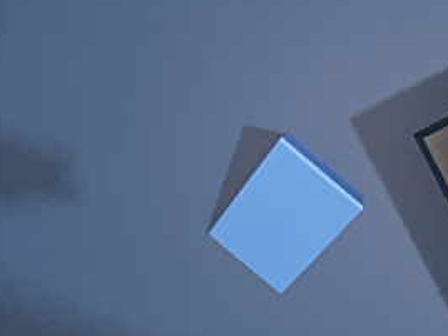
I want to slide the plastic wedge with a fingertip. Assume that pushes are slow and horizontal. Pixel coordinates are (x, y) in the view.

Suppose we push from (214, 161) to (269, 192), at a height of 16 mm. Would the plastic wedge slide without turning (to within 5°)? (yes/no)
yes
